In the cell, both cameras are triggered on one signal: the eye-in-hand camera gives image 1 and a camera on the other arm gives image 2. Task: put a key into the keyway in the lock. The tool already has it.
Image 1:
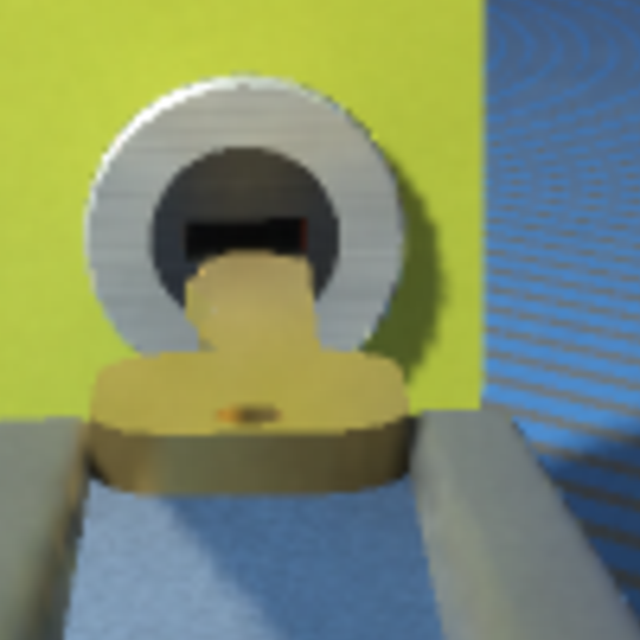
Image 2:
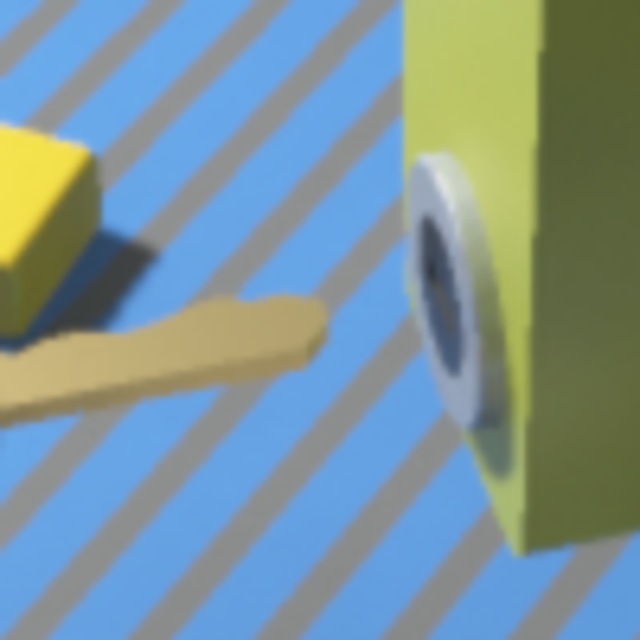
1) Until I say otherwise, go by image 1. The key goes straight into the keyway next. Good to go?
Yes. It's lined up and straight, so slide it straight in.
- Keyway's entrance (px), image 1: (244, 239)
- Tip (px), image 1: (246, 270)
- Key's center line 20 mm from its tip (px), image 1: (248, 335)
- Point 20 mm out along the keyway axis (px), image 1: (244, 297)
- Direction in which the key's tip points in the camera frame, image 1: [0.02, -0.26, 0.97]
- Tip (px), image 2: (325, 319)
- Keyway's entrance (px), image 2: (440, 296)
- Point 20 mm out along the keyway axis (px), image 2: (229, 337)
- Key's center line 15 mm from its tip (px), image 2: (166, 351)
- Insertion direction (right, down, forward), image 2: [0.97, -0.21, 0.12]
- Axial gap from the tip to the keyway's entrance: 11.0 mm
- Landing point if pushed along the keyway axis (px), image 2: (441, 297)
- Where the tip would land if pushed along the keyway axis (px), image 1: (246, 240)
